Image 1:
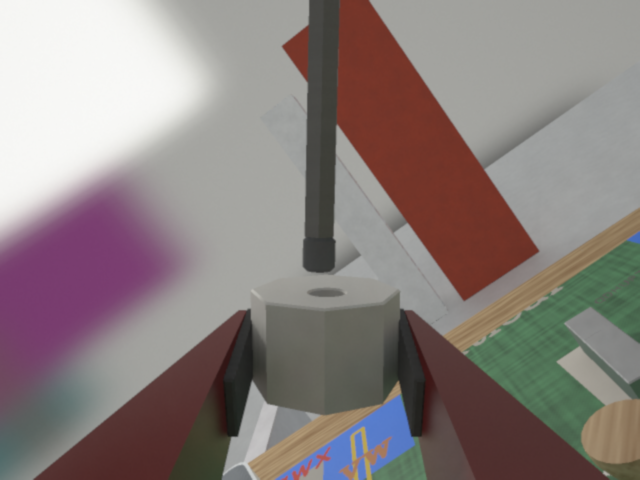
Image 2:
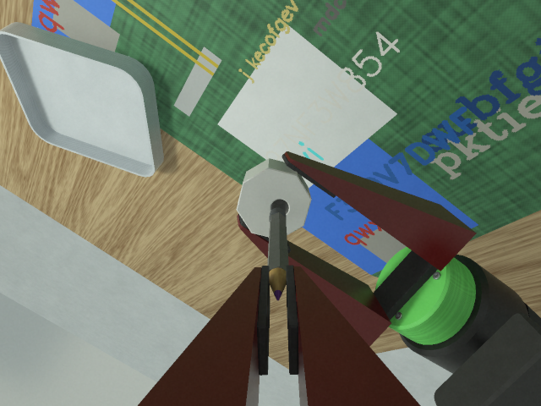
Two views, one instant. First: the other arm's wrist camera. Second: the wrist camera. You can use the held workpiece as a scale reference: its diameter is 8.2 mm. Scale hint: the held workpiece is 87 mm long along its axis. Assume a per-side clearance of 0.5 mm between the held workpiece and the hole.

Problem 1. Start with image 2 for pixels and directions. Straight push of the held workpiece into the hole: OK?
Not yet. Shift the held workpiece 1.2 mm right and 1.7 mm toward the camera. Then push it straight in.
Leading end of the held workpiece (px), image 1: (318, 270)
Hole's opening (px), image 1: (326, 292)
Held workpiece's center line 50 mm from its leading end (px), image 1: (323, 65)
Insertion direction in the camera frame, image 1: [0.00, 0.99, 0.12]
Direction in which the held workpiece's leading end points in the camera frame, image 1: [-0.02, 0.99, 0.10]
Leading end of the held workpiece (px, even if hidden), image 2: (277, 214)
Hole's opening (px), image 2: (279, 208)
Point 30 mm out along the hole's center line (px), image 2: (280, 228)
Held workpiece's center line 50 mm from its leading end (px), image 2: (277, 252)
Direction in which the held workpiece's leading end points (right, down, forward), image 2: [0.00, -0.26, 0.97]
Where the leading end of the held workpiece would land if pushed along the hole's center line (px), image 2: (277, 211)
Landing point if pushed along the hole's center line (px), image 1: (318, 292)
